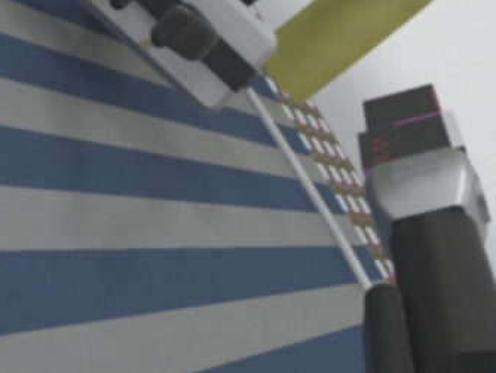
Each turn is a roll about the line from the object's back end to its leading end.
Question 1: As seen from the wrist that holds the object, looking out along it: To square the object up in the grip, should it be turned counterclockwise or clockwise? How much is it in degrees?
clockwise, 17°

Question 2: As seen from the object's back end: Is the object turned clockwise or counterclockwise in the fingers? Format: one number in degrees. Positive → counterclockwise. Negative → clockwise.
17
